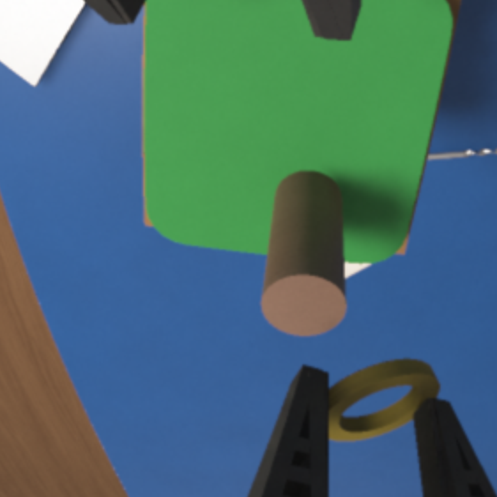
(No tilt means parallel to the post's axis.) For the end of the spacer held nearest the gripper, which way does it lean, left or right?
right

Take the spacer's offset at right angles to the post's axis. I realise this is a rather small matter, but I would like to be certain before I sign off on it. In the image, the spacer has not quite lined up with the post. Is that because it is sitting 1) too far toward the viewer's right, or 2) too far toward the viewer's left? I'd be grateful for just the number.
1

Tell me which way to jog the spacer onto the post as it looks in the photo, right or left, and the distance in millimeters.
Left, 14.3 millimeters

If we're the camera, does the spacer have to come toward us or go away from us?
toward us

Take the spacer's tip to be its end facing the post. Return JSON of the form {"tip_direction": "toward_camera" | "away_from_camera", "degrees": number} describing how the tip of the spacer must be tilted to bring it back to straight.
{"tip_direction": "away_from_camera", "degrees": 10}
